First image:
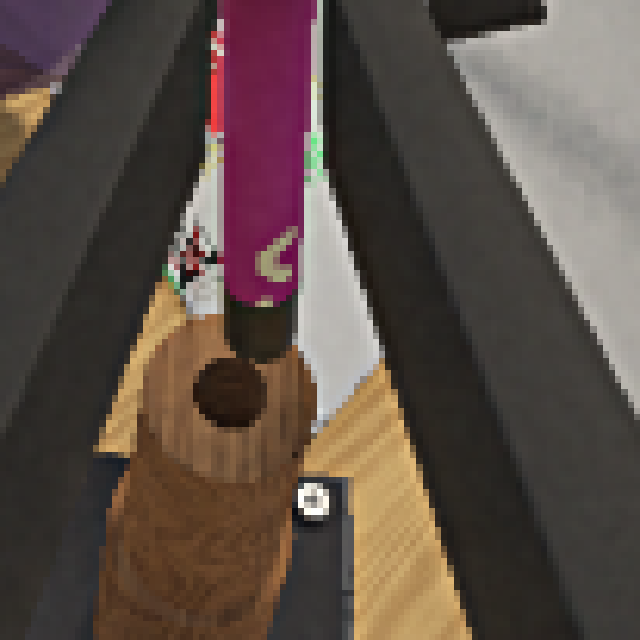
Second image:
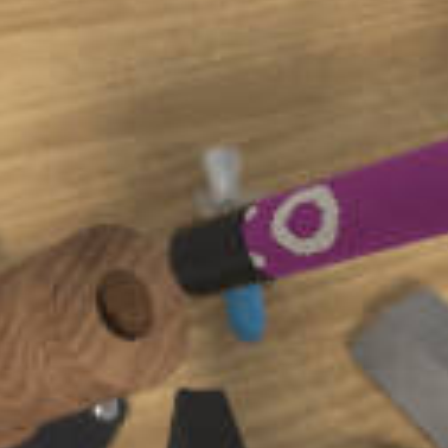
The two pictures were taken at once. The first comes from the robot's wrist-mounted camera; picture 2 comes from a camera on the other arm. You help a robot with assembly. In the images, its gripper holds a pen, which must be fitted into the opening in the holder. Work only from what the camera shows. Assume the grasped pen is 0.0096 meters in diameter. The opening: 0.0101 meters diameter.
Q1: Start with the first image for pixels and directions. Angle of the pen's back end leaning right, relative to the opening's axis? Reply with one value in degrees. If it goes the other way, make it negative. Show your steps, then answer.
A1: Leading end at [259, 332]
50 mm back along its center line: [267, 63]
If it were straight, that would be at [320, 66]
The difference has a component of 52.7 px left
At about 9.48 px/mm, that's 52.7 / 9.48 = 5.6 mm
Its back end leans asin(5.6 / 50) = 6° that way, so its leading end points right
Final answer: -6
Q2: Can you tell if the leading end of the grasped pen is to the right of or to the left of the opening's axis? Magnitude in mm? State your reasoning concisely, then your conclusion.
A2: Leading end at [259, 332], opening at [230, 392]
Gap along the axis ≈ 14.9 mm
Pushed straight in, it lands at [244, 395]
Its miss has a component of 14.4 px right
Scale that way ≈ 7.58 px/mm
Offset = 14.4 / 7.58 = 1.9 mm
Final answer: Right, 1.9 mm
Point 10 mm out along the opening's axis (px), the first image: [239, 350]
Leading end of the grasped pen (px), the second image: [189, 262]
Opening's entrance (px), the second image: [125, 304]
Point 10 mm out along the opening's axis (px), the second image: [174, 284]
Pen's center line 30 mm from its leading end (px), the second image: [393, 202]
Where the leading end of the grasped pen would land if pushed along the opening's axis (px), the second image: [116, 294]
